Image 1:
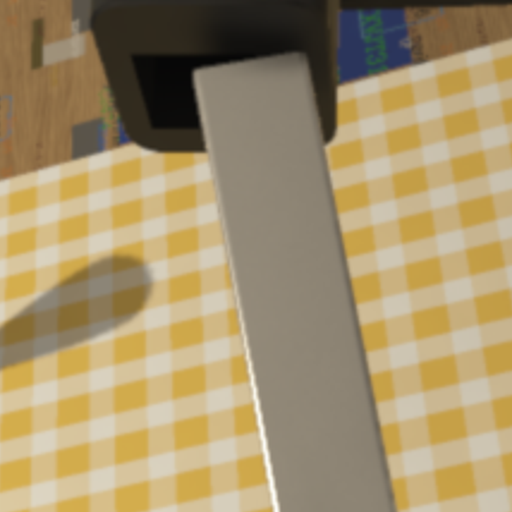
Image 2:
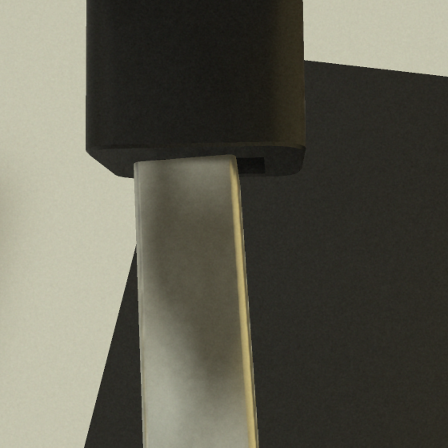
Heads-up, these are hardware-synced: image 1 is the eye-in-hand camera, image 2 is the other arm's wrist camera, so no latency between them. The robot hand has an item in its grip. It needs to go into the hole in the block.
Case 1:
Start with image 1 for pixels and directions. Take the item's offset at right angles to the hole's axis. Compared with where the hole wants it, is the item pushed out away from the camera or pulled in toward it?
Pulled in
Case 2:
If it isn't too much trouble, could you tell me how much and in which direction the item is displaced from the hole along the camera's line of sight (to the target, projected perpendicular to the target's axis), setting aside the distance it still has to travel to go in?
4.3 mm toward the camera
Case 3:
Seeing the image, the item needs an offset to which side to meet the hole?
The left
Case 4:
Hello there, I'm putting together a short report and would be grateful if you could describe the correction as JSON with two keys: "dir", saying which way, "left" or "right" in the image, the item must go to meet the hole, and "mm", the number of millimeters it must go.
{"dir": "left", "mm": 7.2}
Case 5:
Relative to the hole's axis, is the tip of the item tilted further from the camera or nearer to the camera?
nearer
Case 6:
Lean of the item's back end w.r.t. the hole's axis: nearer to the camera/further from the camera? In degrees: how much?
further, 2 degrees
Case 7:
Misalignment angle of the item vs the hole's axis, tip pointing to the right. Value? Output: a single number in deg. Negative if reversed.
-11
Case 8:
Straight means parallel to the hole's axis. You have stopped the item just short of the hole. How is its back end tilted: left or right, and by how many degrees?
Right, 11°
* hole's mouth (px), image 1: (201, 93)
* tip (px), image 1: (254, 93)
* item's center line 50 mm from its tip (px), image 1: (321, 441)
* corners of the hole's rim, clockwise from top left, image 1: (129, 54), (255, 53), (266, 129), (151, 129)
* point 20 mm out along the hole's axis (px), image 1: (195, 222)
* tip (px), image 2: (189, 175)
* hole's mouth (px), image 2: (214, 166)
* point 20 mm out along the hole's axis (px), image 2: (215, 289)
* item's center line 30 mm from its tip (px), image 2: (200, 371)
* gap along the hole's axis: 0.0025 m
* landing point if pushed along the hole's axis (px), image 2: (189, 159)
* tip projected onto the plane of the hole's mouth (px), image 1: (255, 77)
